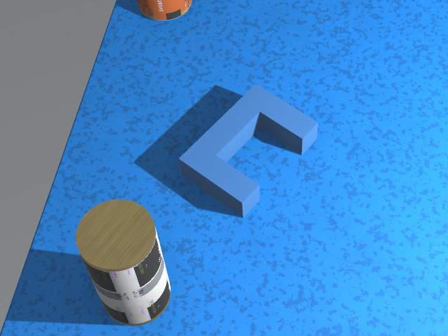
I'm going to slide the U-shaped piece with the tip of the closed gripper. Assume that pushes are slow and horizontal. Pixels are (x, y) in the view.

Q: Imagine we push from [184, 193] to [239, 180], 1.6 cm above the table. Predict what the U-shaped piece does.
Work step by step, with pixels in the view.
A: In the view, it goes mostly right.
The center of mass is at [243, 144].
The push's line passes below the center of mass.
Pushing right, below the center of mass, turns it counterclockwise.
Answer: It slides, and turns counterclockwise by about 20° (seen from above).
